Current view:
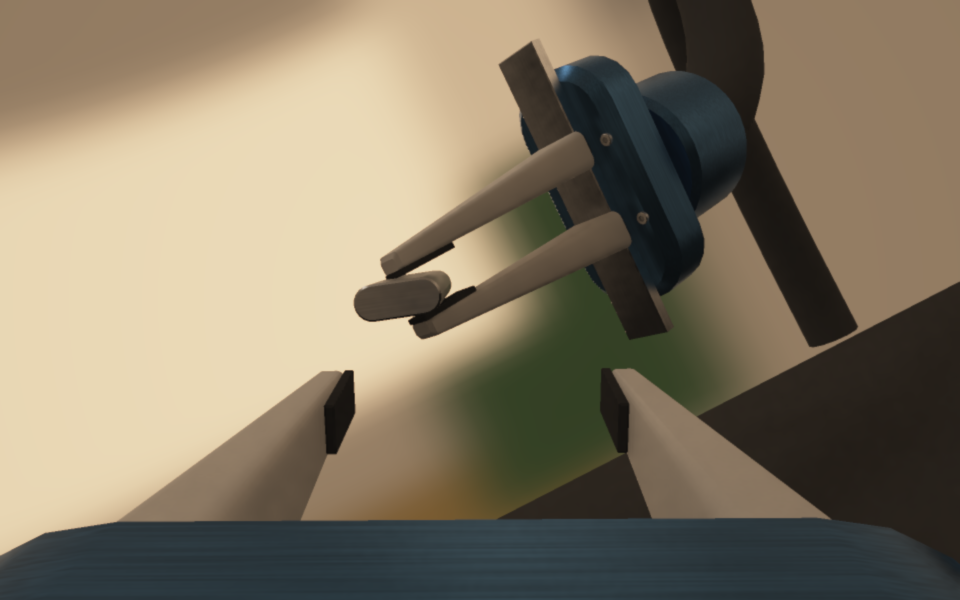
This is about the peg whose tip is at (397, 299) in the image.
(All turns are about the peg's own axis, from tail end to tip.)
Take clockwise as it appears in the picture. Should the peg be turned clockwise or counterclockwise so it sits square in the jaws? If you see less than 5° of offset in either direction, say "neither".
Counterclockwise
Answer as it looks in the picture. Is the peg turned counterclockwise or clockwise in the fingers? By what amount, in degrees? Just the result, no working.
Clockwise, 18°
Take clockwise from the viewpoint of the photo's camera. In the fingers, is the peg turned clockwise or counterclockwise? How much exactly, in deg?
Clockwise, 18°
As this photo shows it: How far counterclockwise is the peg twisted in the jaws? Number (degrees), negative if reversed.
-18
